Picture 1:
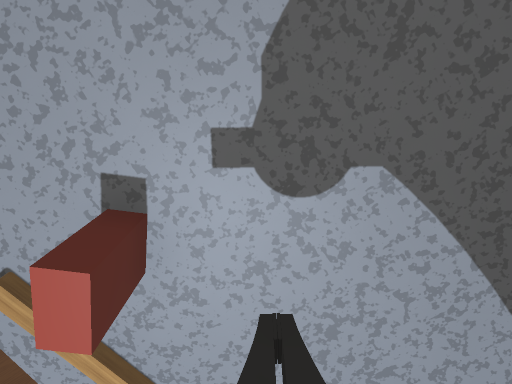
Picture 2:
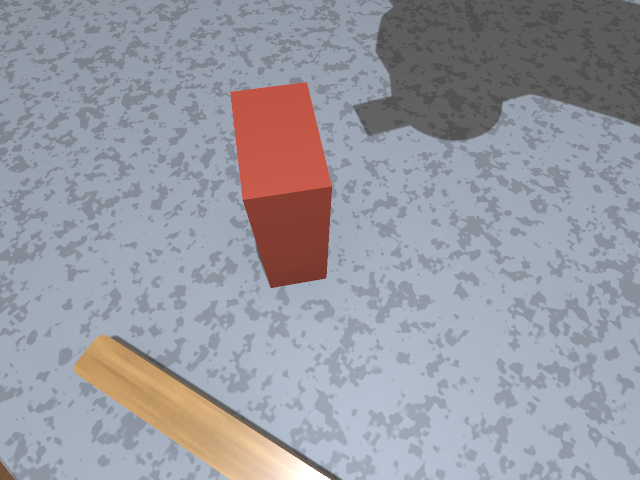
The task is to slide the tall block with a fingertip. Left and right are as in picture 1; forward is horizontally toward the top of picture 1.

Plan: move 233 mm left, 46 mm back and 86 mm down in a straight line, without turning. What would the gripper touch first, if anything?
The tall block
